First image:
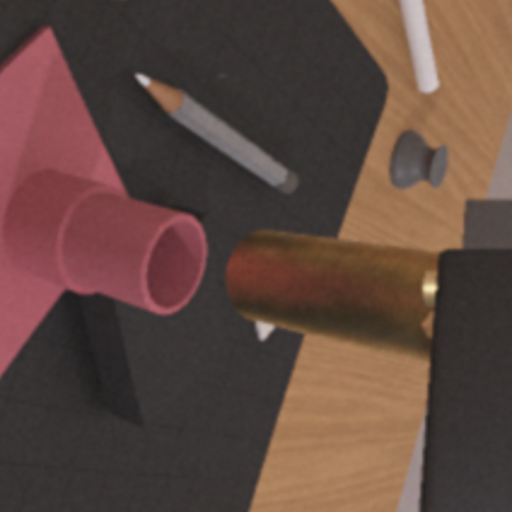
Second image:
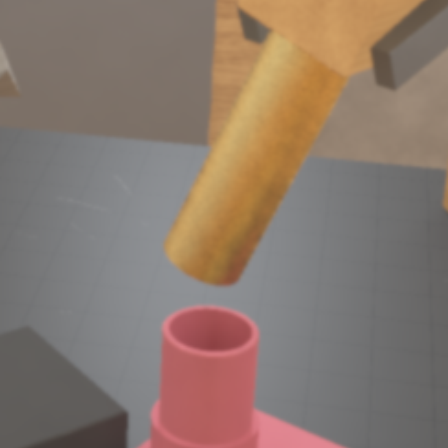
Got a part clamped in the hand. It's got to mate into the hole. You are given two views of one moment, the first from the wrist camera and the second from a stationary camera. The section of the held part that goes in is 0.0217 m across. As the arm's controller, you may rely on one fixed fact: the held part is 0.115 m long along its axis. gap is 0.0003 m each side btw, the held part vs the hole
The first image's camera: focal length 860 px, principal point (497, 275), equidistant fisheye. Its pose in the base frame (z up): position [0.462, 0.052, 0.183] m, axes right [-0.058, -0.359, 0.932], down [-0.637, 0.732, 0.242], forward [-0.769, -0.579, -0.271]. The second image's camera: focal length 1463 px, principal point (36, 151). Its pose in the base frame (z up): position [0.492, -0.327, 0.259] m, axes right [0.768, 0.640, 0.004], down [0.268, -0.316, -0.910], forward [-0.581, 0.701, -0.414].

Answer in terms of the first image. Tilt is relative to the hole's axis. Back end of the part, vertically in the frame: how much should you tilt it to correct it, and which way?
3°, down

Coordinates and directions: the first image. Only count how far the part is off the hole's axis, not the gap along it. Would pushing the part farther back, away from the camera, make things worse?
Yes

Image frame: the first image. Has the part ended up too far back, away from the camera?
Yes

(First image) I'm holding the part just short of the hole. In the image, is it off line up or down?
up

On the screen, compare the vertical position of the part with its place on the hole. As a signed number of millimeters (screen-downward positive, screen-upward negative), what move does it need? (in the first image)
+3.7 mm

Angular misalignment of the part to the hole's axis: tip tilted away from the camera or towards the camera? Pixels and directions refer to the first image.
Away

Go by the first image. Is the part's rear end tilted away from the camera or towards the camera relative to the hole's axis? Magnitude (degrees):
Towards, 21°

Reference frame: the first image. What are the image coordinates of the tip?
(262, 275)

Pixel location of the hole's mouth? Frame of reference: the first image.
(175, 264)

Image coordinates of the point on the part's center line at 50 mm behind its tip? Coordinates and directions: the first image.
(418, 304)

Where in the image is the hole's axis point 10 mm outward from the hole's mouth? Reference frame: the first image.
(207, 274)

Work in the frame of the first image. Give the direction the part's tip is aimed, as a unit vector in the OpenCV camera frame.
[-0.80, -0.11, 0.59]

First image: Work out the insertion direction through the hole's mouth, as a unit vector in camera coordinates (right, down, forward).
[-0.93, -0.24, 0.27]

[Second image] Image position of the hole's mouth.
(210, 329)

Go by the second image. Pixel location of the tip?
(202, 259)

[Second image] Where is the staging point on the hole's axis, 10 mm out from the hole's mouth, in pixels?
(212, 297)

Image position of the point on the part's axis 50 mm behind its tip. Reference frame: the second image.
(284, 101)

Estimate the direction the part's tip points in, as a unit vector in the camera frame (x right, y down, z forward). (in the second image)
[-0.35, 0.80, 0.48]

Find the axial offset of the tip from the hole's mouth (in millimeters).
23.3 mm

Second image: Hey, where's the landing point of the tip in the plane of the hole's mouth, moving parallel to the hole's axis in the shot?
(197, 335)

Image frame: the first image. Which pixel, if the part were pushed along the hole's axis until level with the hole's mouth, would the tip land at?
(187, 253)
